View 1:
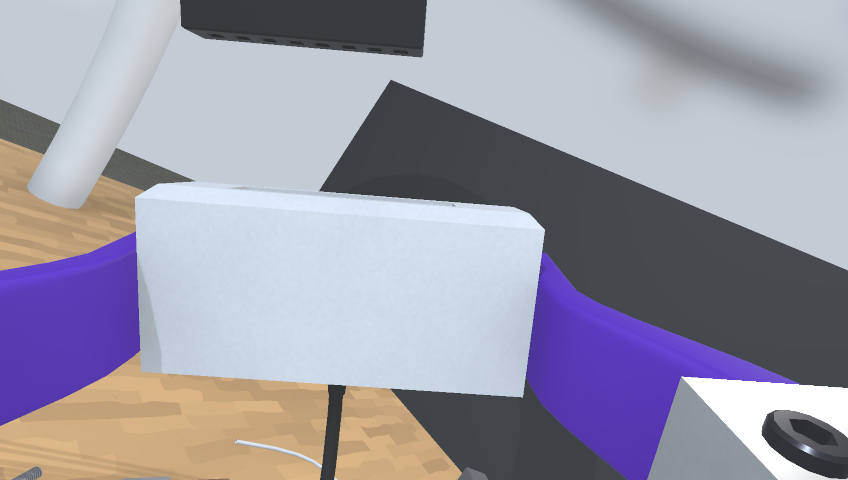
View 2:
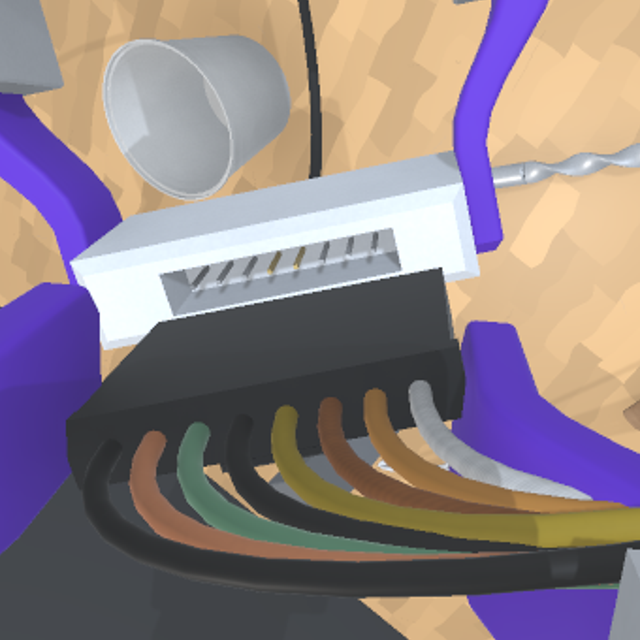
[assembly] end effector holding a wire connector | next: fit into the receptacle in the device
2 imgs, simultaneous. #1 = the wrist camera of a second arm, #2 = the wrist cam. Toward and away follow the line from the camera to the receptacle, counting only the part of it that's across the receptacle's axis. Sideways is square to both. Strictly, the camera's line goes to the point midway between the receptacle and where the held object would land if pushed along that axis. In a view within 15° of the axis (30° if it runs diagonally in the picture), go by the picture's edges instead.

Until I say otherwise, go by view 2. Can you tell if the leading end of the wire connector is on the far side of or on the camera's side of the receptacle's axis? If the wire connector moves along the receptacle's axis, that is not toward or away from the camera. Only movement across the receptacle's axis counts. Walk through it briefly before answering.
View 2: leading end at [306, 318], receptacle at [281, 272]
View 1: leading end at [308, 43], receptacle at [346, 196]
Let g be the gap along the axis, d the offset away from view 2's camera, and s the offset to the right in view 2
s ≈ 5.6 mm
In view 2 it looks 4.0 mm out along the axis: 0.36 g + 0.93 d - 0.06 s = 4.0
In view 1 it looks 23.7 mm out along the axis: 1.0 g + 0.06 d + 0.05 s = 23.7
Solving: g = 23.7 mm, d = -4.5 mm
Answer: Camera's side
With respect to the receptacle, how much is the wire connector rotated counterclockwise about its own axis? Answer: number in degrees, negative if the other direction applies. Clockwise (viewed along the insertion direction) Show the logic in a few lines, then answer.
Across its leading end, its midline runs from [166, 345] to [446, 291]
Matched to the receptacle, that would run from [167, 346] to [446, 290]
So it's rolled about 0°
Answer: 0
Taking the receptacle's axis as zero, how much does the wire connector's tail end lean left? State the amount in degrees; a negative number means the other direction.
2
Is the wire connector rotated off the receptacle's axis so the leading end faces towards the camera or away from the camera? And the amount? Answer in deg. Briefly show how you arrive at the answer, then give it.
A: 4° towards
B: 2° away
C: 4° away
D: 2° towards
If it were straight, the wire connector would be seen about 23° from end-on
It's seen about 21° from end-on
Its tail end leans 23 - 21 = 2° towards the camera, so its leading end points away from the camera
Answer: B
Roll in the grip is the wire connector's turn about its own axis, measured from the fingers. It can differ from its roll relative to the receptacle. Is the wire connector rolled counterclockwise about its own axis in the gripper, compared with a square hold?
Yes
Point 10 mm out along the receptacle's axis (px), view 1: [349, 136]
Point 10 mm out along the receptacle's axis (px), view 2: [270, 295]
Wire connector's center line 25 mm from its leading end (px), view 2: [271, 402]
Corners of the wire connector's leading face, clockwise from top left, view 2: [159, 321], [441, 266], [451, 315], [174, 369]
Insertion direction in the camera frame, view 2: [-0.04, -0.36, 0.93]
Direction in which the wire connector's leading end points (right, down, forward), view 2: [-0.03, -0.31, 0.95]
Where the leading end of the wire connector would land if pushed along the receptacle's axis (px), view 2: [324, 261]
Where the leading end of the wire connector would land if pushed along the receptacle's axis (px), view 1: [304, 192]
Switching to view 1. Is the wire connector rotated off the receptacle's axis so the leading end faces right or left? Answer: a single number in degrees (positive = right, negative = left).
1
